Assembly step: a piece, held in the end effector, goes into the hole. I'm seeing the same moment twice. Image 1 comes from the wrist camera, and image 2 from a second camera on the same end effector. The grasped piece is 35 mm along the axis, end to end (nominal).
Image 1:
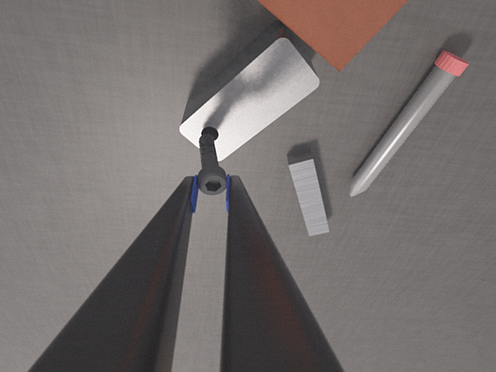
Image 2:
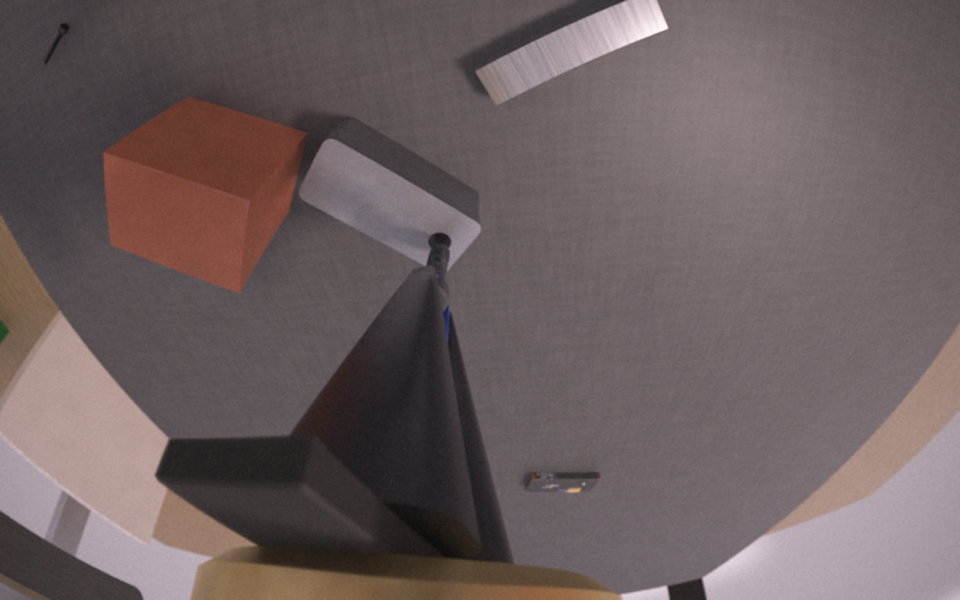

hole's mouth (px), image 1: (209, 134)
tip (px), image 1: (206, 140)
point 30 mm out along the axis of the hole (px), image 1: (204, 171)
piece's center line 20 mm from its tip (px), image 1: (210, 164)
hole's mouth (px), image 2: (439, 242)
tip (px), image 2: (440, 252)
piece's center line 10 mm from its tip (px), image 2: (437, 264)
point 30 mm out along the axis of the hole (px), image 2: (434, 291)
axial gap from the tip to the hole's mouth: 5 mm
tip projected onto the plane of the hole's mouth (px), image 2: (440, 244)
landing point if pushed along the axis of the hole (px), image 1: (207, 134)

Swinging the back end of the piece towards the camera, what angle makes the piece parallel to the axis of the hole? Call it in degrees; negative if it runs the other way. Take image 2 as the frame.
-9

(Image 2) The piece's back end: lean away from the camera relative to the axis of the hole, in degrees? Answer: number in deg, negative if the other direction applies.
-9

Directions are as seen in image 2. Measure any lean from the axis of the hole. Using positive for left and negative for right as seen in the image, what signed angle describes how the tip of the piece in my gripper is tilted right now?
-4°

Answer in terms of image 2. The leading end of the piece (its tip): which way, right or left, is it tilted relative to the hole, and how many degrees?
Right, 4°
